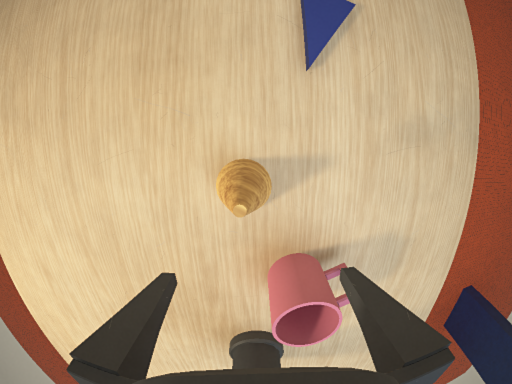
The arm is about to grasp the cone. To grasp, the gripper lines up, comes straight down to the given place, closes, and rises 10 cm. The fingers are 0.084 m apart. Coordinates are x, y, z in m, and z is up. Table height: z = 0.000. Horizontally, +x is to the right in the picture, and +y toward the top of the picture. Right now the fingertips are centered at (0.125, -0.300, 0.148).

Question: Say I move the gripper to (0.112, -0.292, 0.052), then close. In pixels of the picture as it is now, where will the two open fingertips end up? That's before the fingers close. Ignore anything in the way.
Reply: (193, 202) and (289, 199)

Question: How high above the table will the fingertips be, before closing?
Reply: 0.052 m

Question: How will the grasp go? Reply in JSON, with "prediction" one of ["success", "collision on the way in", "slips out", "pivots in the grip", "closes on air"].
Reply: {"prediction": "success"}

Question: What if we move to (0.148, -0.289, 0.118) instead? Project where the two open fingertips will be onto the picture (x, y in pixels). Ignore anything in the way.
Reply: (224, 234) and (359, 228)

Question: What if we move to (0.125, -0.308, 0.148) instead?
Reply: (178, 290) and (336, 285)

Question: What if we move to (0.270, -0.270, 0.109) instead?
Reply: (404, 198) and (471, 194)

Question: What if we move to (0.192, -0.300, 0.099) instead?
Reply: (293, 235) and (396, 227)

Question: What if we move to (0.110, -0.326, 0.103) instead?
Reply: (179, 267) and (293, 266)

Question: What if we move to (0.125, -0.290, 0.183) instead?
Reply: (146, 311) and (372, 304)

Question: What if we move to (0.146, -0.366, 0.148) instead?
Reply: (226, 353) and (348, 343)

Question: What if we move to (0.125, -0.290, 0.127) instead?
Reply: (183, 242) and (331, 238)
